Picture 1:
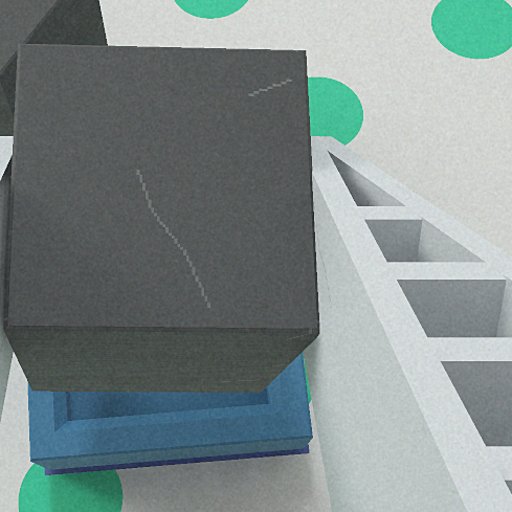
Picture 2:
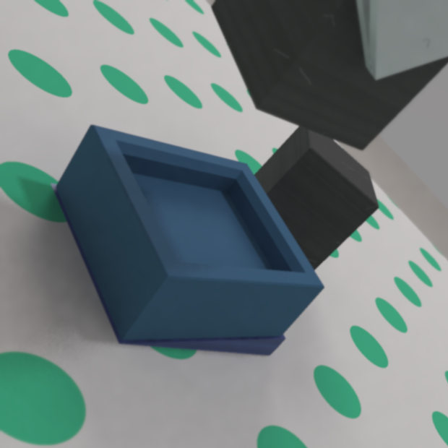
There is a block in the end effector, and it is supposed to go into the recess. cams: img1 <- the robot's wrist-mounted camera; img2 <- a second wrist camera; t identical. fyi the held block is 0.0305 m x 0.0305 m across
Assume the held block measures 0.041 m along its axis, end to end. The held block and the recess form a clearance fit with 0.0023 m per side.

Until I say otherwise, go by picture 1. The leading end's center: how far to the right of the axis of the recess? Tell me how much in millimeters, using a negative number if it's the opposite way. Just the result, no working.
0
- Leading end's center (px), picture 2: [288, 82]
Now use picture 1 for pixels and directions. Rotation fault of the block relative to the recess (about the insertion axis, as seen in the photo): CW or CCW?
CW
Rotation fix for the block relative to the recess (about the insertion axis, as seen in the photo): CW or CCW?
CCW
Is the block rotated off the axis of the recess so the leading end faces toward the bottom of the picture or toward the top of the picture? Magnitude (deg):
0.0°
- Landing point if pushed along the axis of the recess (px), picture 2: [200, 207]
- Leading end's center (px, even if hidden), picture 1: [147, 281]
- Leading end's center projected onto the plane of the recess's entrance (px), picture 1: [162, 335]
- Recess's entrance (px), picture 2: [214, 209]
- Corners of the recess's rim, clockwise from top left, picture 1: [56, 225], [248, 207], [270, 402], [65, 419]
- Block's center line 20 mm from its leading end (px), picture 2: [348, 10]
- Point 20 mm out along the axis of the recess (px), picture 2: [258, 148]
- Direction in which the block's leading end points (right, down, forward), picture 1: [-0.05, 0.32, 0.95]
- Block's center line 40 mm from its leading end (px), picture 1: [163, 183]
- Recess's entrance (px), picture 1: [159, 310]
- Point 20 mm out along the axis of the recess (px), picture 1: [152, 282]
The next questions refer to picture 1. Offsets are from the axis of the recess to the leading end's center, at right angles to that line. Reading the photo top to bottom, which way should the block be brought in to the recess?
Toward the top
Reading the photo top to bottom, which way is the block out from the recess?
Toward the bottom
